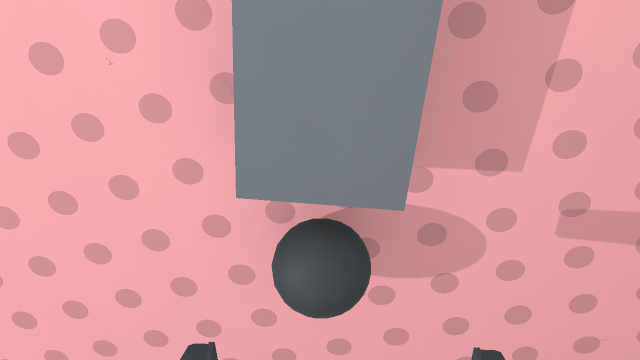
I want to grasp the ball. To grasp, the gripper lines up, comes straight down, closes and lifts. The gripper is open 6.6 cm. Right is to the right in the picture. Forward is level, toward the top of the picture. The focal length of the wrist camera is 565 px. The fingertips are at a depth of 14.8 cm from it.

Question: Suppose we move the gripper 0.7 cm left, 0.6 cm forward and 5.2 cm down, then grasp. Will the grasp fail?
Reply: Yes

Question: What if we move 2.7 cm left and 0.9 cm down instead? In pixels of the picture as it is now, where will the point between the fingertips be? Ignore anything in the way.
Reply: (246, 327)

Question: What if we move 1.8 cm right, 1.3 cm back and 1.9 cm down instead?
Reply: (401, 336)
